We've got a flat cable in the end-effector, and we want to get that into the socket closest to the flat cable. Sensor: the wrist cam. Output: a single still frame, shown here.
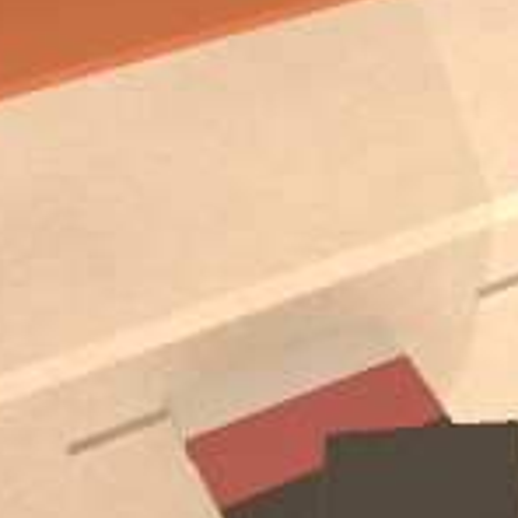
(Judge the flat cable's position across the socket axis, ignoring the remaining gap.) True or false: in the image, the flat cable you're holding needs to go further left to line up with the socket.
True
